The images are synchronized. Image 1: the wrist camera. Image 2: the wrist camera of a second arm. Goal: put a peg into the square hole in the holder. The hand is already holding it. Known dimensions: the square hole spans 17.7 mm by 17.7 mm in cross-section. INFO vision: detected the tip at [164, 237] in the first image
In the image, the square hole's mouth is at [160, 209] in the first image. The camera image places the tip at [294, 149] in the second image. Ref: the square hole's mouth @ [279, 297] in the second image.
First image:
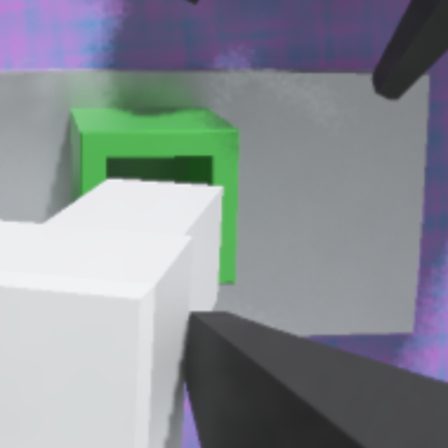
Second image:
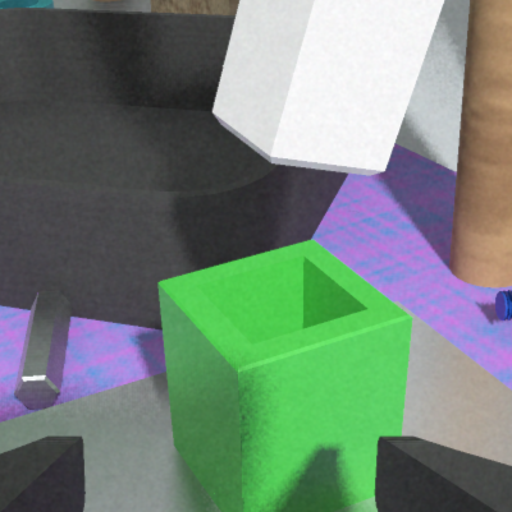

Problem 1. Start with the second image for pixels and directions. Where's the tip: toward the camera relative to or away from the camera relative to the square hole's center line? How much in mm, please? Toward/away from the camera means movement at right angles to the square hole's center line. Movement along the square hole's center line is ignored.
away, 0.6 mm
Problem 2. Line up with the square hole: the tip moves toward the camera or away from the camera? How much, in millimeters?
toward, 0.6 mm
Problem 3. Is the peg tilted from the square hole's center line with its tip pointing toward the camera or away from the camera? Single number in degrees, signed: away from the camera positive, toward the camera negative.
-9
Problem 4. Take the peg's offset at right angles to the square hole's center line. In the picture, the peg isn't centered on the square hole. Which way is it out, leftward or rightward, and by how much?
Rightward, 2.0 mm
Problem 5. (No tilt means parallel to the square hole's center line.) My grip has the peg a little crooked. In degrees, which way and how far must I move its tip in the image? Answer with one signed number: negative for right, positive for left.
-17°
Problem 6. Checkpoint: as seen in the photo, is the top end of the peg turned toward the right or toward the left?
right
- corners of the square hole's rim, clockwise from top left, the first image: [106, 157], [213, 155], [211, 260], [106, 262]
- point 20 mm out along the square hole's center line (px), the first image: [177, 238]
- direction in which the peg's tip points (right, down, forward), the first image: [0.32, -0.27, 0.91]
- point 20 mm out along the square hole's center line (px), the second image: [278, 160]
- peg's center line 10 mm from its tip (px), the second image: [318, 69]
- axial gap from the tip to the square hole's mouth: 21.2 mm
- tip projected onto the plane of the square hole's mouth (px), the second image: [293, 294]
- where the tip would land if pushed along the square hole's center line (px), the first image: [148, 207]
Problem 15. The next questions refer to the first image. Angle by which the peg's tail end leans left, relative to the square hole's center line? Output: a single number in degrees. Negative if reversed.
+19
